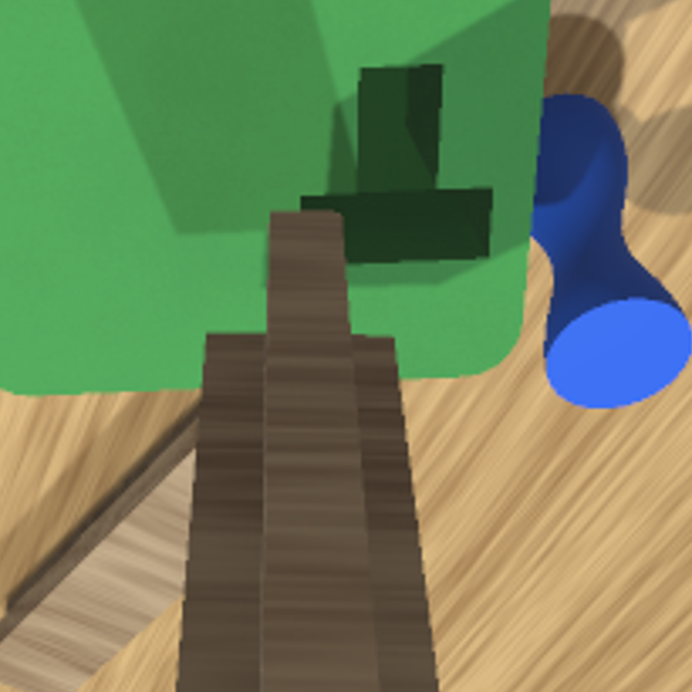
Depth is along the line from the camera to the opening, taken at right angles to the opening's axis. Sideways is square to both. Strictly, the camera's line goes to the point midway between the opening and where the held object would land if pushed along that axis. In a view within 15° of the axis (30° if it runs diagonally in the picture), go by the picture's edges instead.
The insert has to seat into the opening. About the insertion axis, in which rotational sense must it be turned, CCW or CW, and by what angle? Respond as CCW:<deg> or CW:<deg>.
CCW:2
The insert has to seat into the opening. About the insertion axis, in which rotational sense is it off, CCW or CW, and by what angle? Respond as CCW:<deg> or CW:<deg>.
CW:2
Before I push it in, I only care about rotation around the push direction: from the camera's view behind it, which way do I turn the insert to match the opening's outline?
Counterclockwise
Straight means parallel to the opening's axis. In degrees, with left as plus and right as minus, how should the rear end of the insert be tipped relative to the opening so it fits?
-5°
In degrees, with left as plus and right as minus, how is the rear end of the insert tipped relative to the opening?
+5°
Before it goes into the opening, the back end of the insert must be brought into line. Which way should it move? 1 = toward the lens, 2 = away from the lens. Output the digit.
1
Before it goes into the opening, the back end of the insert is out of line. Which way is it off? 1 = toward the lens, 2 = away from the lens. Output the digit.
2
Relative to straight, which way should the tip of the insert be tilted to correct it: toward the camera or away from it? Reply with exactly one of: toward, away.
away
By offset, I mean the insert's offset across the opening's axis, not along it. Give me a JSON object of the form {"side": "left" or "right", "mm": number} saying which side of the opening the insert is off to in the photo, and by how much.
{"side": "left", "mm": 17.8}
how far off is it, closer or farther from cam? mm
farther, 5.2 mm
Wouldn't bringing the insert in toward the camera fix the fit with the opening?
Yes
